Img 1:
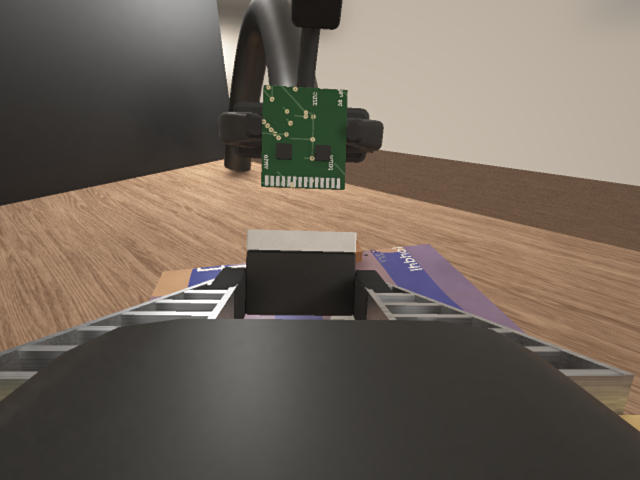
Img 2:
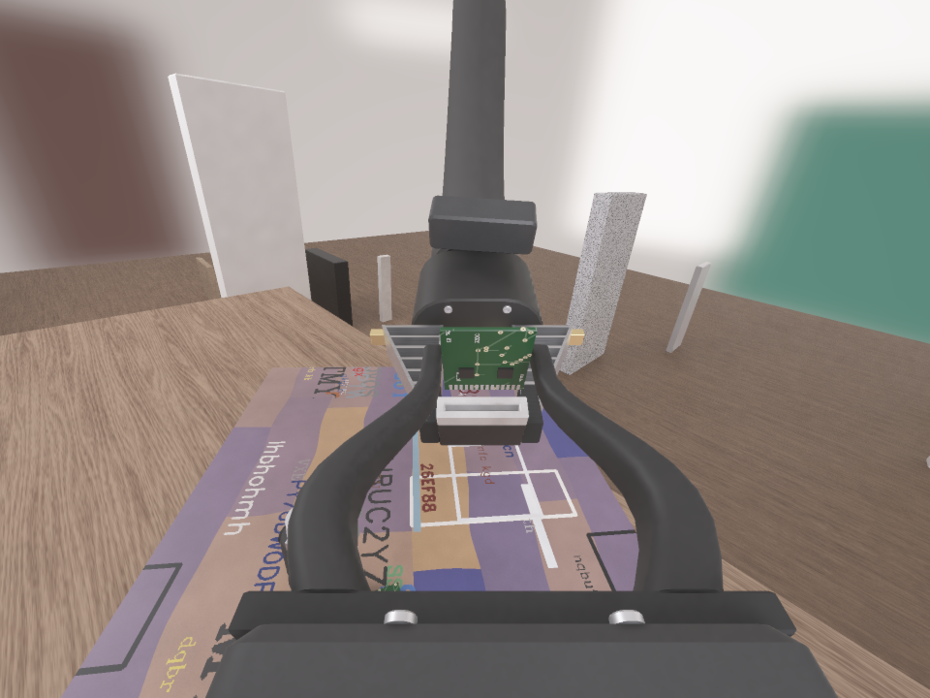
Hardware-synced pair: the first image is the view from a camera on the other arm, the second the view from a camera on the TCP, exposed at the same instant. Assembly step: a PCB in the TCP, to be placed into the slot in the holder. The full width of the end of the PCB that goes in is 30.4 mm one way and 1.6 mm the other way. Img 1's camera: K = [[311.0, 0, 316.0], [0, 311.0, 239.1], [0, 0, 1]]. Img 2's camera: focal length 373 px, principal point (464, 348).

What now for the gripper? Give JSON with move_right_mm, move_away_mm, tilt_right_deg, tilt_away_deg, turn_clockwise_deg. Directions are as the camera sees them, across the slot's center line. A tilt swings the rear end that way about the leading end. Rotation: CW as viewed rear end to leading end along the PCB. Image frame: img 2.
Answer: {"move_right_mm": 0.0, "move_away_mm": 0.0, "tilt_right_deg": 0, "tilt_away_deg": 0, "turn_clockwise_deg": 0}
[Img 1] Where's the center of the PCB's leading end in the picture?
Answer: (303, 188)
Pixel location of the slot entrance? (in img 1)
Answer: (302, 230)
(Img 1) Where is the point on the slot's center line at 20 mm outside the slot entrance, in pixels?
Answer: (303, 176)
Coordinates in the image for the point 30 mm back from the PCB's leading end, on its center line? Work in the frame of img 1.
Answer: (305, 105)
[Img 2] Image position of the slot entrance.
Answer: (482, 407)
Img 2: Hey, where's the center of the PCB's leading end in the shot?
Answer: (483, 388)
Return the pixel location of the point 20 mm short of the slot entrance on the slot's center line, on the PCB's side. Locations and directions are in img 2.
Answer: (484, 382)
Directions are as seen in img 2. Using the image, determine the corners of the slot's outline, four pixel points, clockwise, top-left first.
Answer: (445, 404), (519, 404), (519, 410), (444, 410)
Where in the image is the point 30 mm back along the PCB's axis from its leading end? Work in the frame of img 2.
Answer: (487, 340)
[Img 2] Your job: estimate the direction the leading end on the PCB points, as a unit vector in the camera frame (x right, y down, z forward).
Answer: [0.00, 0.60, 0.80]
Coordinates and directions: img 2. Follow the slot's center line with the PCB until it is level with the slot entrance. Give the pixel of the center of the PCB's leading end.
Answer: (482, 407)
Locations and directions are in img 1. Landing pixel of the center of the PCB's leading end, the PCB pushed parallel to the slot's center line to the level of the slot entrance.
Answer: (302, 230)
